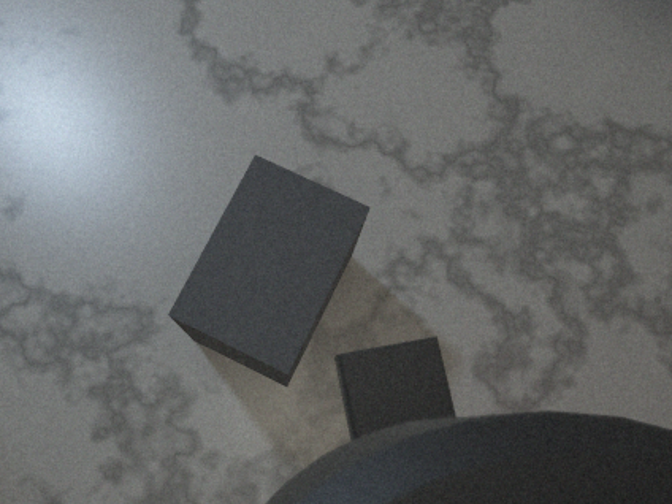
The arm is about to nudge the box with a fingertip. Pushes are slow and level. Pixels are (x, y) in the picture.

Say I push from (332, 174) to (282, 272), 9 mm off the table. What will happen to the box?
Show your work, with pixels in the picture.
In the picture, it goes mostly down.
The center of mass is at (272, 281). Projected to the push's height, it's at (273, 293).
The push's line passes through the center of mass.
Pushing down, through the center of mass, slides it with almost no turn.
Answer: It slides along with almost no turn.
